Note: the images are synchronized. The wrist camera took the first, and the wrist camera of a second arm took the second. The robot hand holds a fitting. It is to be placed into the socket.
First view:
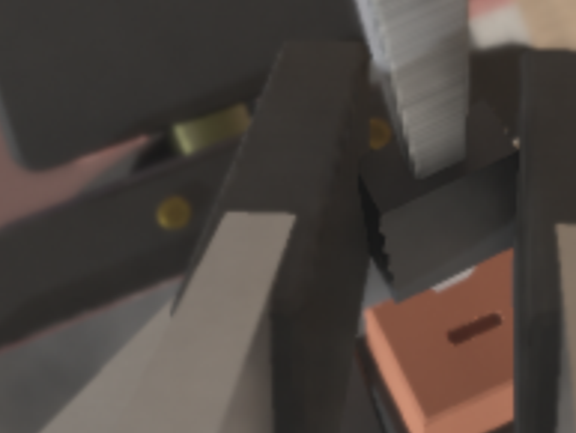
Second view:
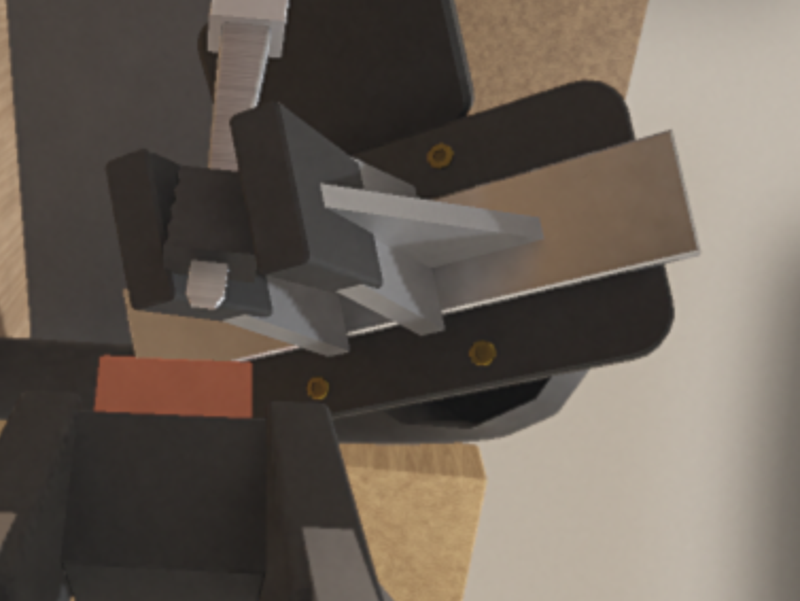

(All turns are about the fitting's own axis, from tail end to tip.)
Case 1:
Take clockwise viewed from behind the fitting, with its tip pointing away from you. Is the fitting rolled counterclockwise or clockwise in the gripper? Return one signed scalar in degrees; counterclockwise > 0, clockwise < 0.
29
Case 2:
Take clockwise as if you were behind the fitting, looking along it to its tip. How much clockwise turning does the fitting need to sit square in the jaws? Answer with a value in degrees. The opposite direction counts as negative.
29
